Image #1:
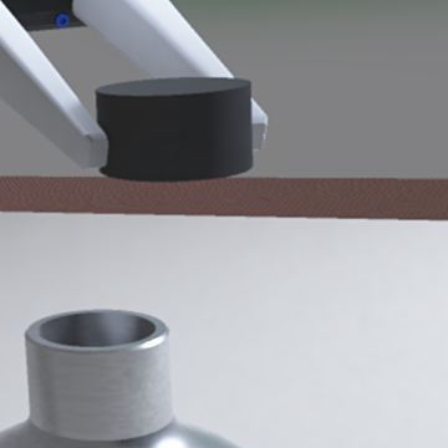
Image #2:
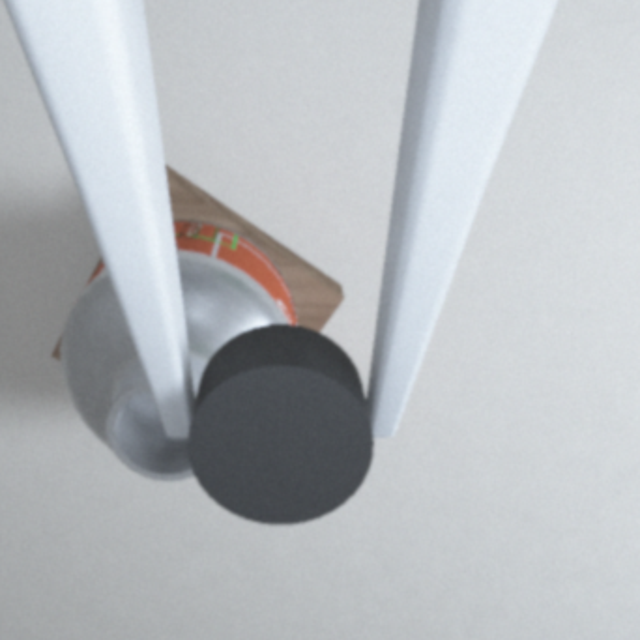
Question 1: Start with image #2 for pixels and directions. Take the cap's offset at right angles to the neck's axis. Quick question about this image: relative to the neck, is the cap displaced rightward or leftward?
It's displaced rightward.

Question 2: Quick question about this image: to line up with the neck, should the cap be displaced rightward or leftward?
It should be displaced leftward.

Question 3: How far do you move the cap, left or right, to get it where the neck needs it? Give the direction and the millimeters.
27 mm left

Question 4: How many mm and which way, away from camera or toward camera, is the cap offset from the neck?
31 mm toward the camera.
